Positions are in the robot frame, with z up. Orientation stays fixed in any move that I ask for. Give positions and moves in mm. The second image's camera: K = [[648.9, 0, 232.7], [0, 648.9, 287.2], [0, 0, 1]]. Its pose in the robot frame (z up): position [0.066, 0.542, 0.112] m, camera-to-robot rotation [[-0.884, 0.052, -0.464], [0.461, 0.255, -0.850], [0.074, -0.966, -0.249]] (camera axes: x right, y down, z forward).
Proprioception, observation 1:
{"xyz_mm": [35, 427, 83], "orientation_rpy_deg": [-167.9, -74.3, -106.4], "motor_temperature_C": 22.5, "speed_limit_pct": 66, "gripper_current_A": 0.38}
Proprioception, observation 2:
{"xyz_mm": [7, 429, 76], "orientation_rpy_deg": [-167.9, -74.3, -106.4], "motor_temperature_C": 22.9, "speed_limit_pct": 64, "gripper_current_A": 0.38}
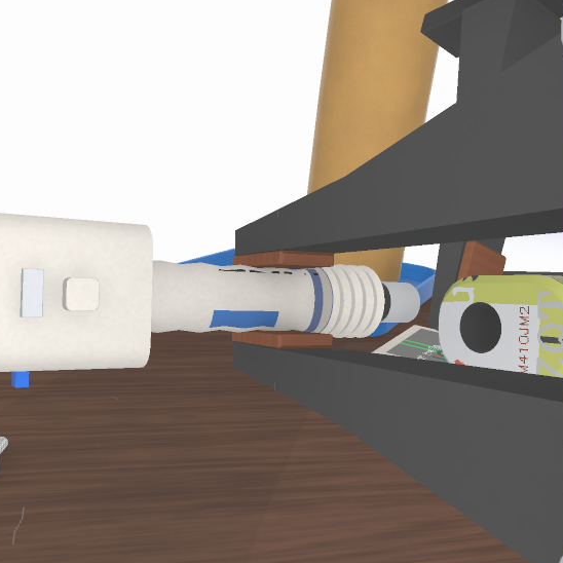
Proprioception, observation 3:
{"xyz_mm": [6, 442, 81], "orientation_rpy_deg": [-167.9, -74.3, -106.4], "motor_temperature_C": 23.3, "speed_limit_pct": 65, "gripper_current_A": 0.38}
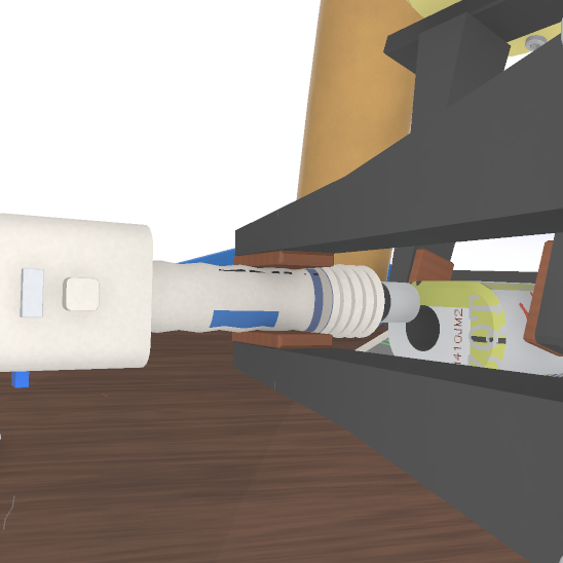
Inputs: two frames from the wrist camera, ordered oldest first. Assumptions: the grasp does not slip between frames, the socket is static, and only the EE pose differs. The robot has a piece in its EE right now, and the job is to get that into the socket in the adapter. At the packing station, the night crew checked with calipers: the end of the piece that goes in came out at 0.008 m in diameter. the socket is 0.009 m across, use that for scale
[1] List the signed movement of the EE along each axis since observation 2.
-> [-1, 13, 5]
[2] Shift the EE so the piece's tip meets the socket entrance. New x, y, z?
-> [6, 447, 77]
